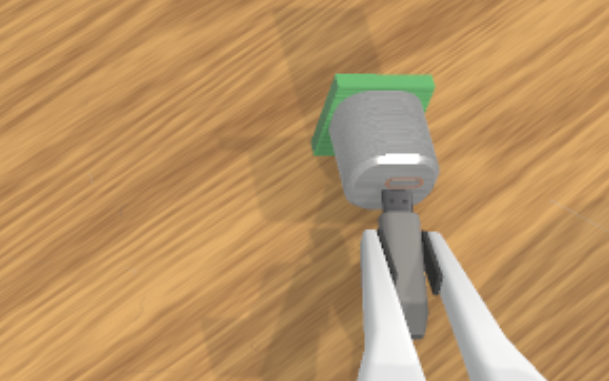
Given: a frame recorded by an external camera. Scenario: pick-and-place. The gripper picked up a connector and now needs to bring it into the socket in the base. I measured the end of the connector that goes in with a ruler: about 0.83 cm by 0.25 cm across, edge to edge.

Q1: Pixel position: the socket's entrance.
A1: (404, 182)
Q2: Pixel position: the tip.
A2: (396, 190)
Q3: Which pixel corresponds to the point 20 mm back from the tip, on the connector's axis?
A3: (402, 263)
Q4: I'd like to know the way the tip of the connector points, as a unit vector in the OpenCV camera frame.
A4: [0.00, -0.87, 0.49]
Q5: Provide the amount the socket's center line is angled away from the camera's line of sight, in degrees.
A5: 56.5
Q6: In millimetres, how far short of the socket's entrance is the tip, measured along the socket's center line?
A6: 2.4 mm
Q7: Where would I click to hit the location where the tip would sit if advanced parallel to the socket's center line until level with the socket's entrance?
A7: (394, 183)
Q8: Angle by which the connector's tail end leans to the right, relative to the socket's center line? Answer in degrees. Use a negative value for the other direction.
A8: -9.1
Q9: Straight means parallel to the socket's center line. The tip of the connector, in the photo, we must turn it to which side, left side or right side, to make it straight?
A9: left
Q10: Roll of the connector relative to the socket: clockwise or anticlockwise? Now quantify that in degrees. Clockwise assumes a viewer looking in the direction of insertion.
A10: Hard to tell from this view: somewhere between 6.0° clockwise and 23.0° anticlockwise. A closer look or another angle would help.
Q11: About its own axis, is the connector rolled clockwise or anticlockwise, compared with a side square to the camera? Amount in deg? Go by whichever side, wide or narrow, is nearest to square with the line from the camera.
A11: Unclear from this view: probably between 33.0° clockwise and 4.0° clockwise. A closer look or another angle would help.
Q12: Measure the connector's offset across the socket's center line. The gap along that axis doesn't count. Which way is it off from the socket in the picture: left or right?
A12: Left
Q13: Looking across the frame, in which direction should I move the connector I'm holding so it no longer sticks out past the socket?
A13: To the right.
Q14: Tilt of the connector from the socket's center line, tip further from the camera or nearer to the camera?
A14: Nearer
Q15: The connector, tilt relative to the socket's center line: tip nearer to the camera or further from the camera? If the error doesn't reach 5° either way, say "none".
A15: Nearer
